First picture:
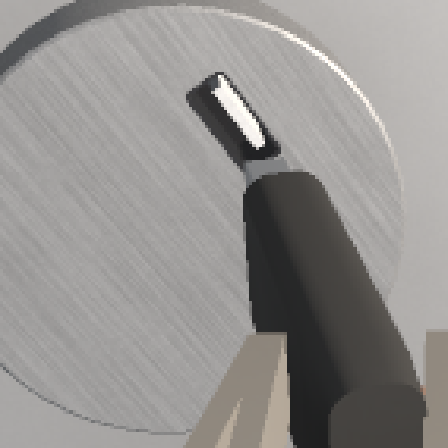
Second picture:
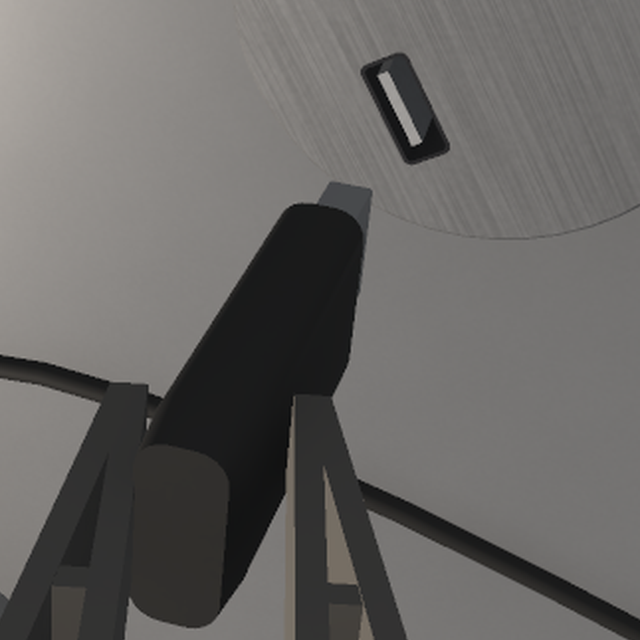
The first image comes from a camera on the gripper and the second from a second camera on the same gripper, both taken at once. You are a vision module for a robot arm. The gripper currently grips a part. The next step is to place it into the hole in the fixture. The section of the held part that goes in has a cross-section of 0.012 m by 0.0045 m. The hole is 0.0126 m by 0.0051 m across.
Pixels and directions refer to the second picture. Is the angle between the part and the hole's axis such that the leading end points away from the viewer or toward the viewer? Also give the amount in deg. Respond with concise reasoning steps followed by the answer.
If it were straight, the part would be seen about 32° from end-on
It's seen about 29° from end-on
Its back end leans 32 - 29 = 3° toward the viewer, so its leading end points away from the viewer
So: away, 3°

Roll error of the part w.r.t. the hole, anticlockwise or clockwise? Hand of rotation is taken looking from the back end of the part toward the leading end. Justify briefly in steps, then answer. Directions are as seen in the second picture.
Across its leading end, its midline runs from (324, 233) to (366, 241)
Matched to the hole, that would run from (326, 243) to (364, 230)
So it's rolled about 31° clockwise
So: clockwise

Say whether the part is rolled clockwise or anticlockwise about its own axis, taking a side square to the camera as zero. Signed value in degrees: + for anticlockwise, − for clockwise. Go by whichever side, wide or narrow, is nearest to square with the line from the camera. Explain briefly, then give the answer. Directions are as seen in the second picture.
Across its leading end, its midline runs from (324, 233) to (366, 241)
Square to the camera, that would run from (326, 226) to (364, 248)
So it's rolled about 20° anticlockwise
So: 20

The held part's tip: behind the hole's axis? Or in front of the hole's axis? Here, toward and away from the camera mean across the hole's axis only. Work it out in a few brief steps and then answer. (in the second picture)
The second picture: leading end at (345, 237), hole at (405, 109)
The first picture: leading end at (268, 209), hole at (234, 123)
Let g be the gap along the axis, d the offset away from the second picture's camera, and s the offset to the right in the second picture
s ≈ -0.6 mm
In the second picture it looks 14.0 mm out along the axis: 0.47 g + 0.88 d = 14.0
In the first picture it looks 9.9 mm out along the axis: 0.29 g - 0.83 d - 0.47 s = 9.9
Solving: g = 31.1 mm, d = -0.7 mm
So: in front

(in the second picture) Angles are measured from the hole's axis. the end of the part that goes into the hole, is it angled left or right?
right

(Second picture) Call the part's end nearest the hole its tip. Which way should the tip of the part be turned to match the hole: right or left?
Left
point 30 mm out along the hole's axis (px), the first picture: (262, 199)
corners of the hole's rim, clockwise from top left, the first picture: (187, 96), (220, 73), (279, 150), (247, 172)
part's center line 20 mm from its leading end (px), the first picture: (301, 289)
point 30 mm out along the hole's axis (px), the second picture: (351, 238)
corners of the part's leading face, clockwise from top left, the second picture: (329, 179), (373, 188), (360, 293), (318, 284)
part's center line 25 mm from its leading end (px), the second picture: (278, 356)
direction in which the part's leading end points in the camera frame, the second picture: [0.28, -0.52, 0.80]
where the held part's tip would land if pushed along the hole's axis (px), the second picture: (402, 103)
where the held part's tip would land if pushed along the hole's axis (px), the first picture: (237, 129)

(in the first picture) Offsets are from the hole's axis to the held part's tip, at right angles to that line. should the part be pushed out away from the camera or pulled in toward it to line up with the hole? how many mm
pulled in toward the camera, 0.8 mm

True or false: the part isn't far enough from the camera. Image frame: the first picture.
False
